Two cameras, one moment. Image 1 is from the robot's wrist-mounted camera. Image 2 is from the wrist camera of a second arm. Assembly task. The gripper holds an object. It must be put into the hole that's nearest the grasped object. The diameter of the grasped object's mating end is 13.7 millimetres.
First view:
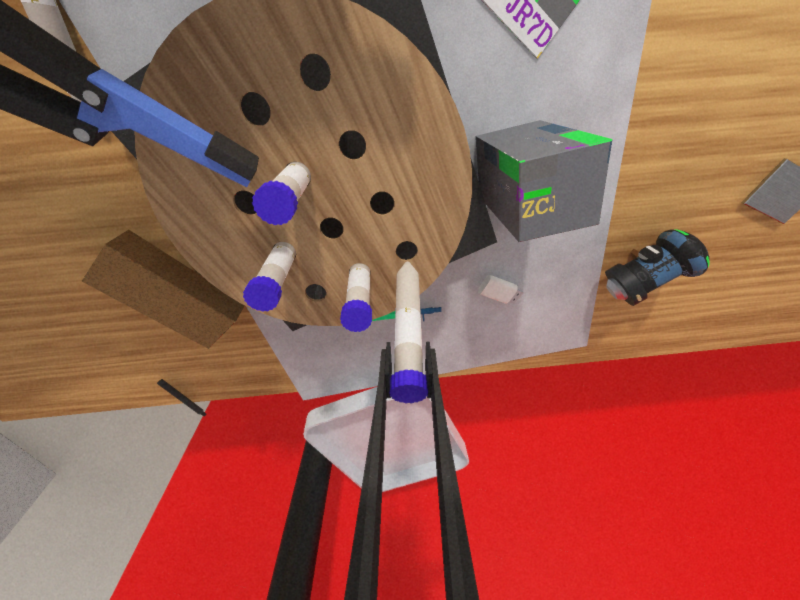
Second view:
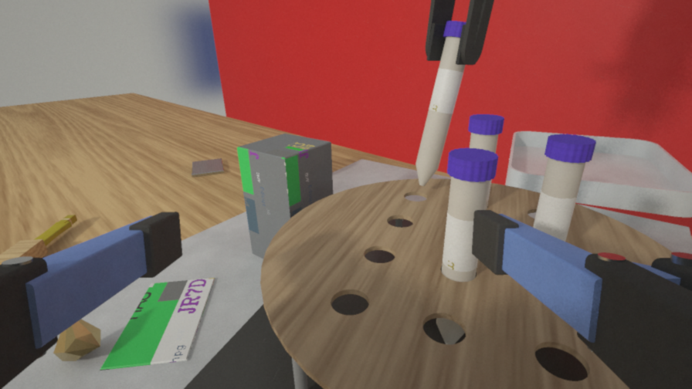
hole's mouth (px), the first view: [406, 251]
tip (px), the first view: [407, 263]
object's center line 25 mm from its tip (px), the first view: [407, 290]
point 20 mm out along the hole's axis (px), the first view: [409, 266]
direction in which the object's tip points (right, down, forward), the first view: [0.01, -0.71, 0.70]
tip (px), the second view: [422, 185]
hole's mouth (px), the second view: [415, 196]
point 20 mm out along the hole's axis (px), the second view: [417, 166]
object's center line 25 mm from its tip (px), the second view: [431, 146]
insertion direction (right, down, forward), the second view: [0.02, 0.92, 0.40]
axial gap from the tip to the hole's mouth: 6.1 mm
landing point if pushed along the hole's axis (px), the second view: [421, 193]
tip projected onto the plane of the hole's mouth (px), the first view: [406, 259]
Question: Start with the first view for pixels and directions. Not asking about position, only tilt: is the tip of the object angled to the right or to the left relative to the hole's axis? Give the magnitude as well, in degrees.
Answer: 6° right
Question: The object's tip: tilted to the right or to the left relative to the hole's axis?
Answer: right
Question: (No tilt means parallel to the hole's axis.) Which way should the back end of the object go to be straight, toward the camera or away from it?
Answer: Toward the camera, by 10°.
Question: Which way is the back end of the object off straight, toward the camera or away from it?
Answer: Away from the camera, by 10°.
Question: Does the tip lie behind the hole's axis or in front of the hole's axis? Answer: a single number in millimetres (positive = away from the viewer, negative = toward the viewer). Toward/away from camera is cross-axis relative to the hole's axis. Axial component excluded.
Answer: 5.6
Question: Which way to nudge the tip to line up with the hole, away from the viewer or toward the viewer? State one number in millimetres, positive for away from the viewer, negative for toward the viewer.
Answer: -5.6
